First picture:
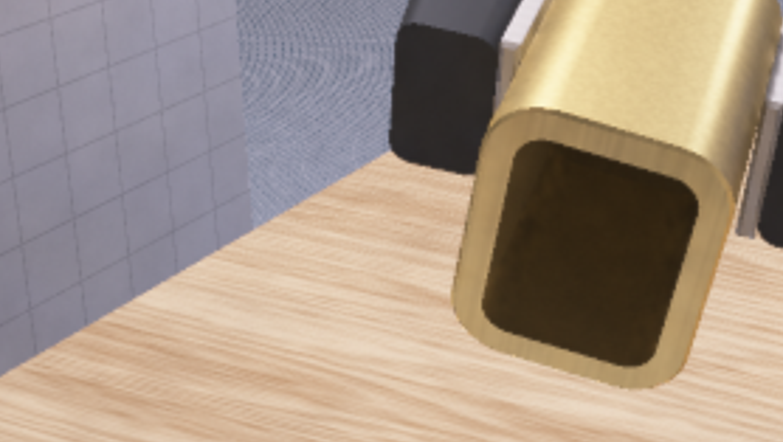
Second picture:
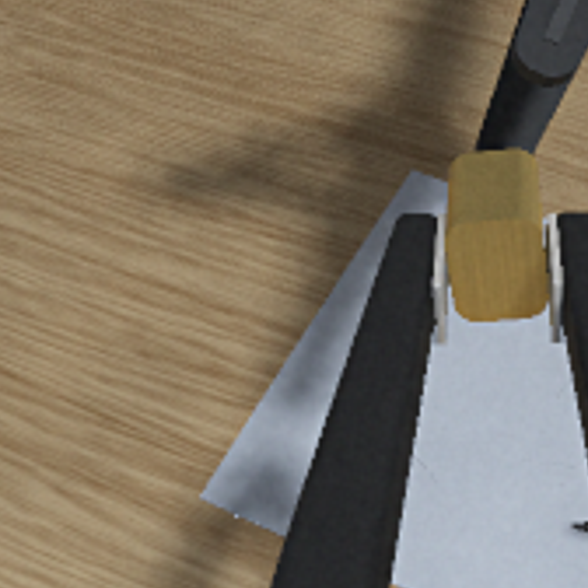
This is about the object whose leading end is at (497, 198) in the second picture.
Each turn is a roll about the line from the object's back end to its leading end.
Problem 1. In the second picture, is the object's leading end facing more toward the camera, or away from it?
Away

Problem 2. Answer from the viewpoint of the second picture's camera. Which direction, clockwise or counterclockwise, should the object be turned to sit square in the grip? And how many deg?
Clockwise, 5°

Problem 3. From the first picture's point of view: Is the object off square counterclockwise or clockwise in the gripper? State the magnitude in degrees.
Clockwise, 5°
